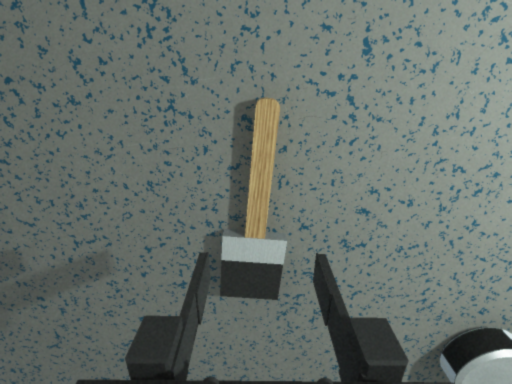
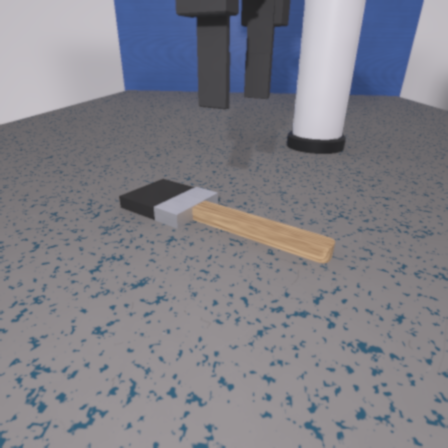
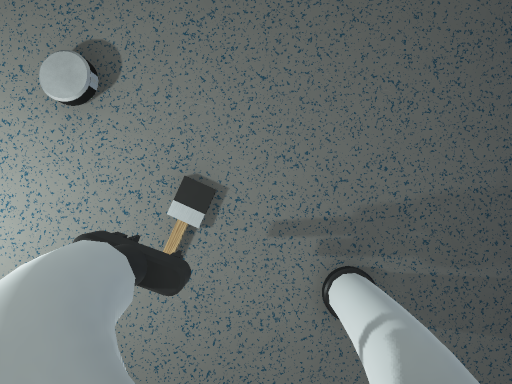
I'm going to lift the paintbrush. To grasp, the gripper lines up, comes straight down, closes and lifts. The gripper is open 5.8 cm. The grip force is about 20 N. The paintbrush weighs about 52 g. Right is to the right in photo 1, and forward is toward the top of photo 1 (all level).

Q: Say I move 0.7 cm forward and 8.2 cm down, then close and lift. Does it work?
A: No

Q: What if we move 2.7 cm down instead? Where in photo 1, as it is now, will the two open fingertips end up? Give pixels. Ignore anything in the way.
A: (216, 239) and (306, 240)

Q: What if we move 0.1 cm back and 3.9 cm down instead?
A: (218, 230) and (303, 231)
